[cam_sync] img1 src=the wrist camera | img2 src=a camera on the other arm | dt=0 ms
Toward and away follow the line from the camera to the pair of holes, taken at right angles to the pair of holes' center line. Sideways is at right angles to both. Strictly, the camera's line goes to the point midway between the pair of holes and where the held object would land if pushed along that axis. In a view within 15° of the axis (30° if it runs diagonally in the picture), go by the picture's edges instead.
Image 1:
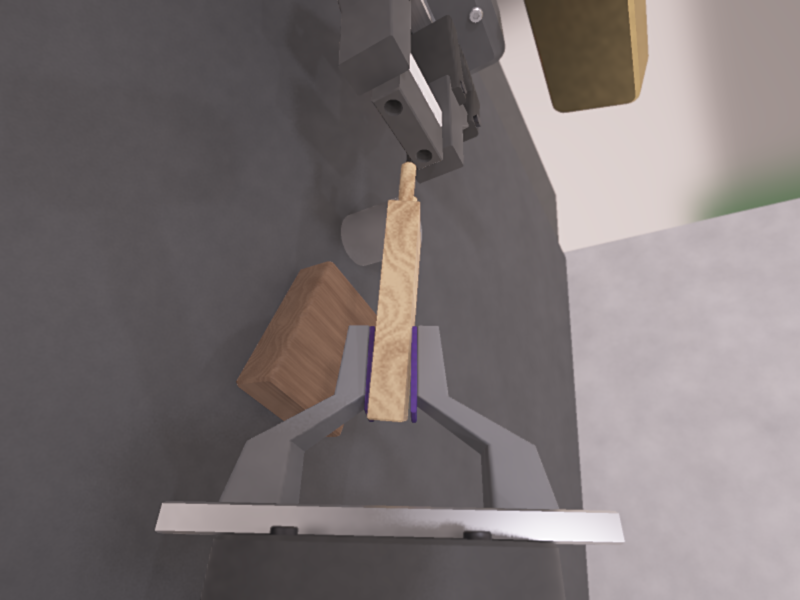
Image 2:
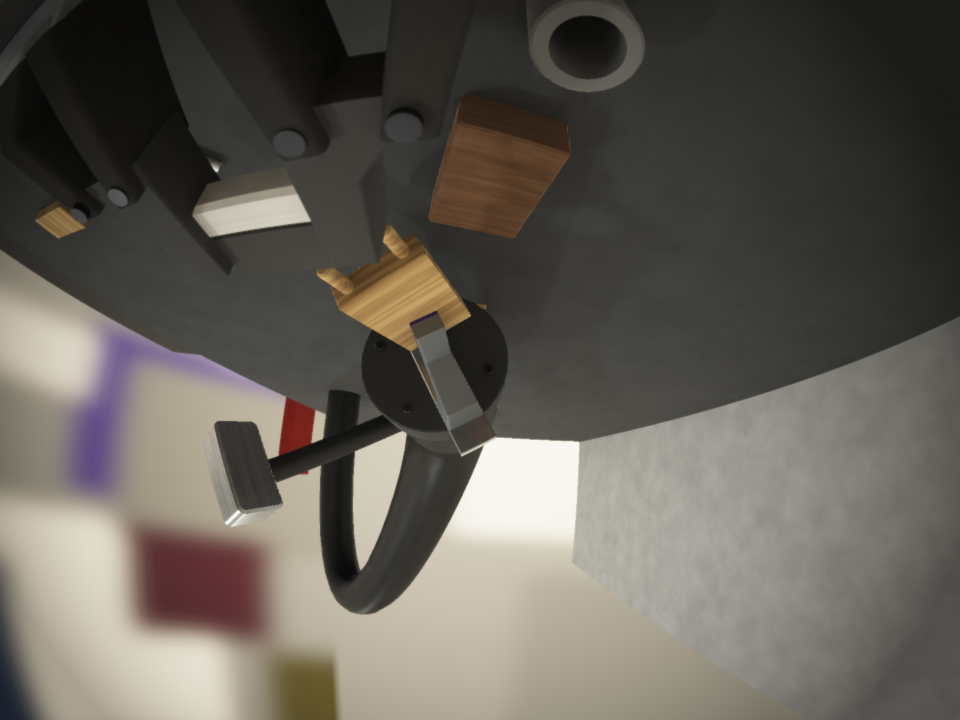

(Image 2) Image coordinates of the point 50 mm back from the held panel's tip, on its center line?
(420, 311)
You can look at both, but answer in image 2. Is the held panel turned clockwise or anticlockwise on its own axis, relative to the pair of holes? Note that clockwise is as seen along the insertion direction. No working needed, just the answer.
clockwise
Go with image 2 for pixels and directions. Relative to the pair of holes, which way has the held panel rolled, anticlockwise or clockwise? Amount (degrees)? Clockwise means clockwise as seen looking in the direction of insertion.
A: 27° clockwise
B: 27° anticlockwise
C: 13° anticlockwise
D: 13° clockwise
A
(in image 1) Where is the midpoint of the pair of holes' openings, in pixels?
(409, 133)
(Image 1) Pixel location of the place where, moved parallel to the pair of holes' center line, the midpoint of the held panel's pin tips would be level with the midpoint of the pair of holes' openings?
(410, 168)
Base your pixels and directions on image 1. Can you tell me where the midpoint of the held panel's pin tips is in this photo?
(409, 182)
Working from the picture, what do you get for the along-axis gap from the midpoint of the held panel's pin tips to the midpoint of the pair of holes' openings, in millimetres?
5.8 mm
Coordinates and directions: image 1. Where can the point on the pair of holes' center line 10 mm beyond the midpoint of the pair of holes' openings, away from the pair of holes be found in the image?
(409, 158)
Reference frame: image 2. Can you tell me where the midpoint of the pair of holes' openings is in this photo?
(295, 257)
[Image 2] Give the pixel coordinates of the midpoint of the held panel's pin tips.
(351, 248)
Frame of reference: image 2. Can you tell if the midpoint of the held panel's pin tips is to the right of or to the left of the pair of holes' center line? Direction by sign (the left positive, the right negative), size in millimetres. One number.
-12.6
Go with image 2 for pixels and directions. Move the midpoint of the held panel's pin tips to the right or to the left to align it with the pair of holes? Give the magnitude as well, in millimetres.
left, 12.6 mm
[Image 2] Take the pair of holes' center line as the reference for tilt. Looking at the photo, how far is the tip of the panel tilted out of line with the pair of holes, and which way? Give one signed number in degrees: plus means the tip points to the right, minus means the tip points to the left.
-15°
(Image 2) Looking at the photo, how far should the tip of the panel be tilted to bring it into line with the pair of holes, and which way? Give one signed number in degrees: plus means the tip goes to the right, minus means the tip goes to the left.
15°
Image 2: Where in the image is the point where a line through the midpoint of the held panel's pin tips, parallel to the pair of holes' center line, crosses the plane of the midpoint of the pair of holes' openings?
(344, 233)
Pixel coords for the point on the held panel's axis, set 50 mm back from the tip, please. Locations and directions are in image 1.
(395, 348)
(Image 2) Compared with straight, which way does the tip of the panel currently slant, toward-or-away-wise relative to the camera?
Toward the camera
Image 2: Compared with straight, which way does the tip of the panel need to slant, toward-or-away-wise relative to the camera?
Away from the camera
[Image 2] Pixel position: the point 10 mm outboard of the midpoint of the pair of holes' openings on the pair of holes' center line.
(310, 280)
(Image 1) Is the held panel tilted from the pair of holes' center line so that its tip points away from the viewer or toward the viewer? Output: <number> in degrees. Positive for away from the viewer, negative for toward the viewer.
-15
